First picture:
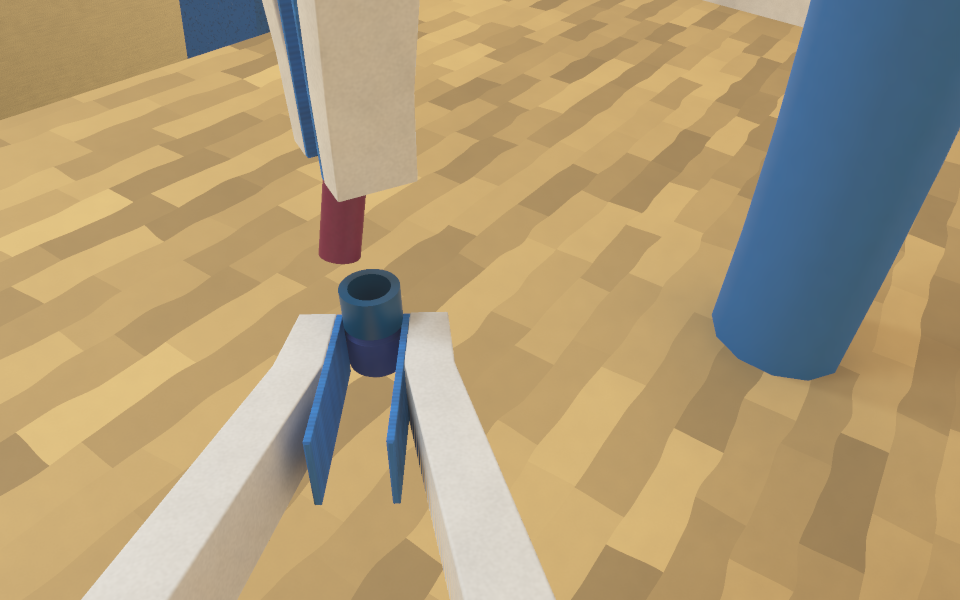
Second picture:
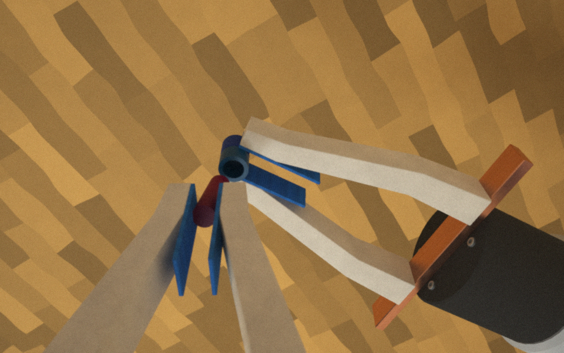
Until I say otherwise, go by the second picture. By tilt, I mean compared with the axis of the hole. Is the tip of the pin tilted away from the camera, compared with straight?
Yes
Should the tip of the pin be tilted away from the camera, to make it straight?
No
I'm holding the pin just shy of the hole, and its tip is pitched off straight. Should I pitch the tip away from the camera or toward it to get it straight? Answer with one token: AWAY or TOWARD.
TOWARD
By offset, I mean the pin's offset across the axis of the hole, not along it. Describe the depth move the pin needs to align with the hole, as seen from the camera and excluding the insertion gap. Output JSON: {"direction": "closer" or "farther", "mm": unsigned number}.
{"direction": "closer", "mm": 5.2}
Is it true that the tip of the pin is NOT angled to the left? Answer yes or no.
yes
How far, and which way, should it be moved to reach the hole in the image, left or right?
5.3 mm right
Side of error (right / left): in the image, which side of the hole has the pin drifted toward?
Left
